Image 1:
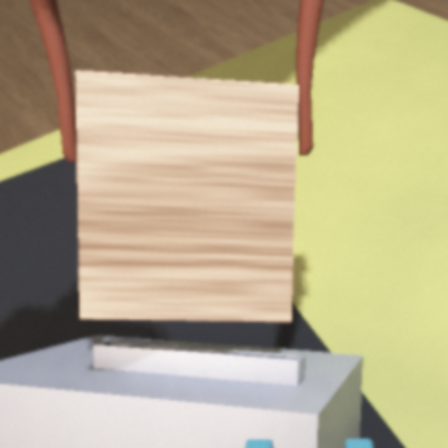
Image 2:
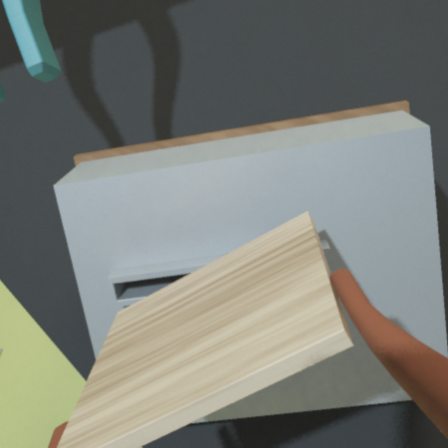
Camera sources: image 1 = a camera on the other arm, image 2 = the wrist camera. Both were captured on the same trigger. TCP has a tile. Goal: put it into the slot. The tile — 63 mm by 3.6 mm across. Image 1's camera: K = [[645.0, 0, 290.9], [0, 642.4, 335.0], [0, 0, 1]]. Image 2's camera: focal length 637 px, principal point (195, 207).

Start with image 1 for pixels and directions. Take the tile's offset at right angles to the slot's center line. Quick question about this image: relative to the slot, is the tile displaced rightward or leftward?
It's displaced leftward.

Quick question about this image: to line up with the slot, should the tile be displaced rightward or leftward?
It should be displaced rightward.

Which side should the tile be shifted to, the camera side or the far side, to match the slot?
The far side, 7.1 mm.
